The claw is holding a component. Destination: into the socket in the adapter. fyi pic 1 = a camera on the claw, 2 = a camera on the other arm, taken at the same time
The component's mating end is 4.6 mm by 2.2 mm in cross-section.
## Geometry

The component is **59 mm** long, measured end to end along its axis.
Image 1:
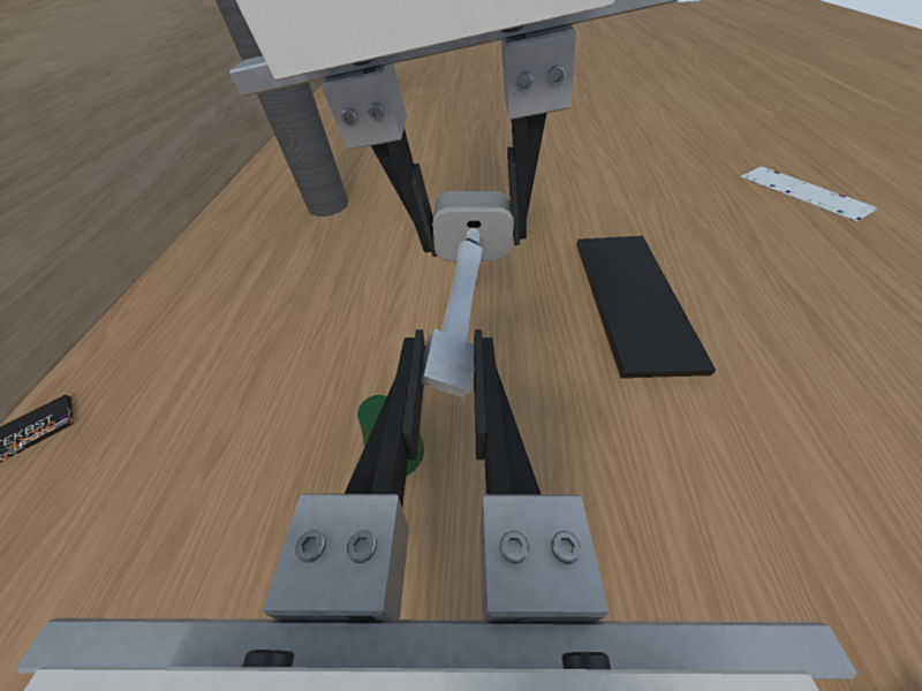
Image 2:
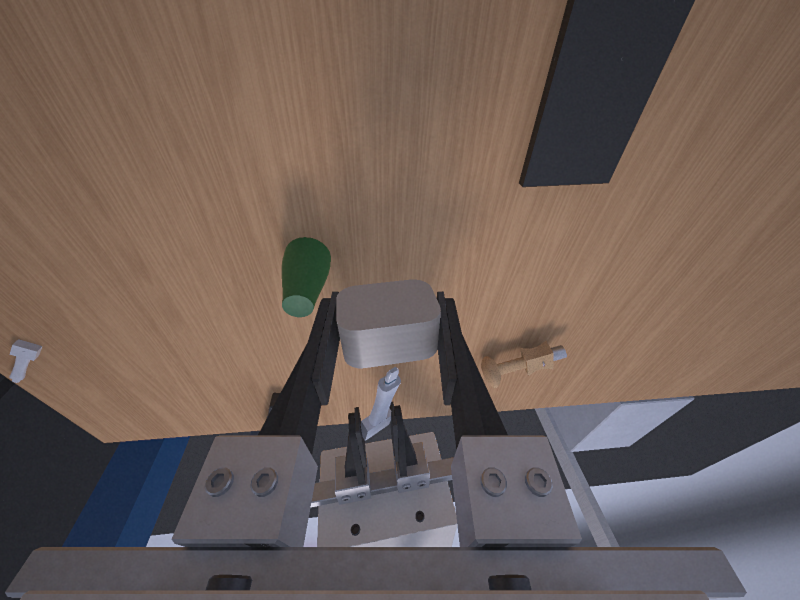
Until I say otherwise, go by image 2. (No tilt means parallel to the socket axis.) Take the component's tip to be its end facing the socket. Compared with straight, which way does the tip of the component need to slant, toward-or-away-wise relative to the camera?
Away from the camera
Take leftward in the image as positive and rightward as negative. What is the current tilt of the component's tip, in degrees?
-10°
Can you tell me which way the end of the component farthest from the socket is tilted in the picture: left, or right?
Left
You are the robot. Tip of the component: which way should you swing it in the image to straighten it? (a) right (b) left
b
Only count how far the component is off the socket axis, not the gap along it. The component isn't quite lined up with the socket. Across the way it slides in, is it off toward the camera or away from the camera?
toward
